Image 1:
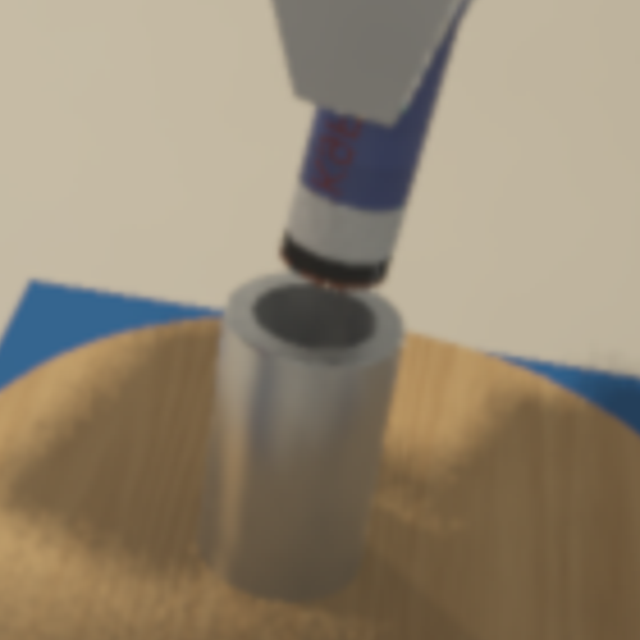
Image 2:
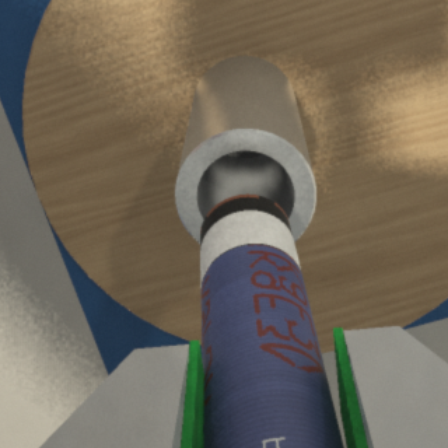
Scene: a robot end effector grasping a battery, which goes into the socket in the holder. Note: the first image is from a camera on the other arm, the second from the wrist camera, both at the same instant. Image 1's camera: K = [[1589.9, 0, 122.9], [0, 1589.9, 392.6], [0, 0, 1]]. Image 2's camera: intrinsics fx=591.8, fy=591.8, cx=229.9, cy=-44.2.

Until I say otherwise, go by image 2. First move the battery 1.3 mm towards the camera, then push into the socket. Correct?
Not yet. Tilt the battery's rear end 5 degrees left and 4 degrees towards the camera, pivoting on its leading end. Then make that move, and push it straight in.
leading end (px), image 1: (332, 265)
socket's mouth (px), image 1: (315, 315)
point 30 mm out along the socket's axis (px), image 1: (347, 107)
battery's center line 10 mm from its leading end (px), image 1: (351, 196)
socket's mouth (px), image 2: (245, 196)
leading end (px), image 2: (245, 233)
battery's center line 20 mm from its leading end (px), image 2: (259, 340)
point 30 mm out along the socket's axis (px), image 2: (247, 333)
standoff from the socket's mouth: 8.2 mm
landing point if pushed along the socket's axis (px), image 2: (245, 204)
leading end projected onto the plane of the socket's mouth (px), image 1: (323, 319)
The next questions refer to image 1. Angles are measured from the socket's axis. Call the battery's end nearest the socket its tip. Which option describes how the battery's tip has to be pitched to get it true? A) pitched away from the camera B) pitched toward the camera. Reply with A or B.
A
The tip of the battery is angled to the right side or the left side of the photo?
It is angled to the left side.
